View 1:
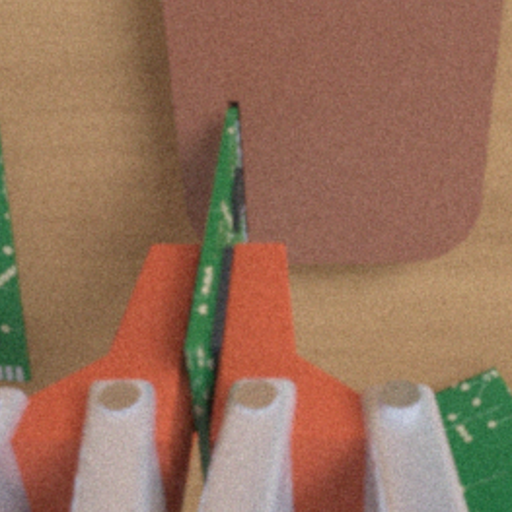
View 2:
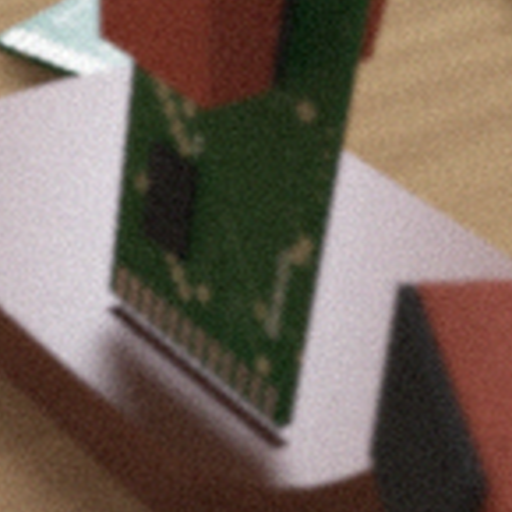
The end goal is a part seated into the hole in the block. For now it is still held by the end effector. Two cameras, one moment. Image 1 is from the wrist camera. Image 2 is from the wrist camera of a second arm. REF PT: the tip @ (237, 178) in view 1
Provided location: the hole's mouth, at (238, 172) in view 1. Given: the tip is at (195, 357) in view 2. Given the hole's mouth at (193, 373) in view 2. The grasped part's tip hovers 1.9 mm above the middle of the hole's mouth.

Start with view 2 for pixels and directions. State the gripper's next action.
It's lined up and straight, so slide it straight in.

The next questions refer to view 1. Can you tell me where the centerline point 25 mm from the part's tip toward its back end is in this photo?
(225, 264)

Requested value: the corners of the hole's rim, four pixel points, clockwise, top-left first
(227, 101), (239, 101), (248, 237), (237, 237)

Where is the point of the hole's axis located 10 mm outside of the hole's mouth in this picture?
(234, 203)

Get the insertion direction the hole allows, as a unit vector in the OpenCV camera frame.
[0.00, -0.61, 0.79]

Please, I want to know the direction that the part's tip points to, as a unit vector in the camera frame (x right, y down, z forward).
[0.00, -0.61, 0.79]

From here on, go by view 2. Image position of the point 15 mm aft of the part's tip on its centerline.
(214, 220)

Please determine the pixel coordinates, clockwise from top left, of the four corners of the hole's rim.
(103, 308), (119, 302), (292, 444), (275, 451)

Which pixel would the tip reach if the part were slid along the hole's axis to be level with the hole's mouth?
(193, 373)

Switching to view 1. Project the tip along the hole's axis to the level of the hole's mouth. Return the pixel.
(238, 172)

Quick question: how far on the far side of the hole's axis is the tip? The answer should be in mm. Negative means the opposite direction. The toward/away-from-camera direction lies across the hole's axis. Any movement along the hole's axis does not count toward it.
0
